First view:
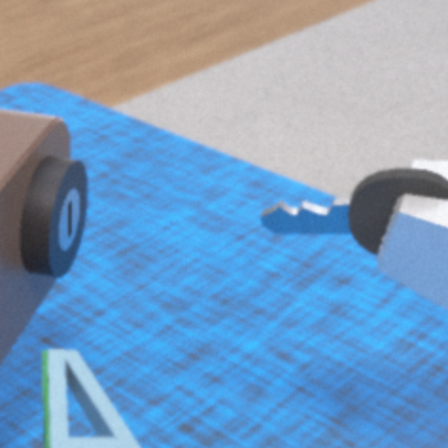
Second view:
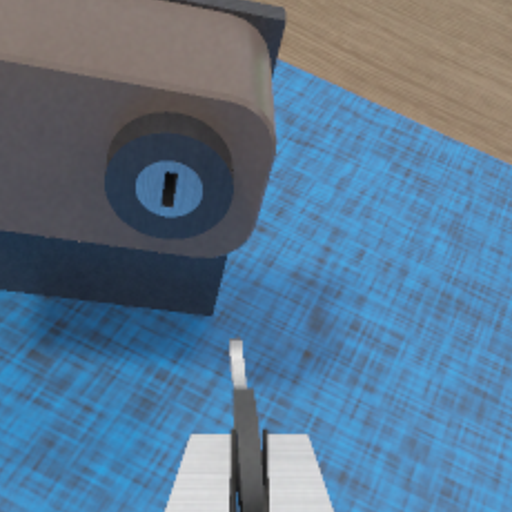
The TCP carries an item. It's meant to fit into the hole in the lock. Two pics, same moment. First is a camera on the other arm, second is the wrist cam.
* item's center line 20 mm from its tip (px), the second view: [242, 416]
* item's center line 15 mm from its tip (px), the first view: [327, 216]
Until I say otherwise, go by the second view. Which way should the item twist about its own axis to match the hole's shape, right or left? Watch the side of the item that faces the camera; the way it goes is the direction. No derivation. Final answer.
right
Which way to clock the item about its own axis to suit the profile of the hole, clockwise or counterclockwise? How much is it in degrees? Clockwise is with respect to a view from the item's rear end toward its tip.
12 degrees clockwise
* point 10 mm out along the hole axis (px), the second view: [168, 220]
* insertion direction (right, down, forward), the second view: [-0.03, -0.83, 0.56]
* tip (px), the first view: [261, 217]
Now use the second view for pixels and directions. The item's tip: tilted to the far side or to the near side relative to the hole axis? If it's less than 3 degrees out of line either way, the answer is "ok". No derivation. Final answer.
far side
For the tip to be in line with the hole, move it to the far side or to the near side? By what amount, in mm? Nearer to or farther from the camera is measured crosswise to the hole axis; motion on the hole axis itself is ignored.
1 mm to the near side
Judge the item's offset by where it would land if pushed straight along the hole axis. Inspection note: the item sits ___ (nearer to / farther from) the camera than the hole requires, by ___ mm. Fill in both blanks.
Farther from, 1 mm
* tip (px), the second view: [235, 343]
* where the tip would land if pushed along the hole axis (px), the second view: [231, 195]
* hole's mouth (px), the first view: [69, 219]
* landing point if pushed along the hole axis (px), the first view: [87, 190]
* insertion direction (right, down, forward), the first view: [-0.93, -0.20, 0.32]
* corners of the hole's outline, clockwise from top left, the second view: [165, 171], [178, 173], [172, 207], [160, 205]
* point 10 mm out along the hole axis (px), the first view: [109, 226]
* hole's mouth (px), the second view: [169, 189]
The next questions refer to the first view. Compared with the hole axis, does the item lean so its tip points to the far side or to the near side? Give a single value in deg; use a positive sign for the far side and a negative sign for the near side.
5
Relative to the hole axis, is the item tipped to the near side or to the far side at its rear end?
near side
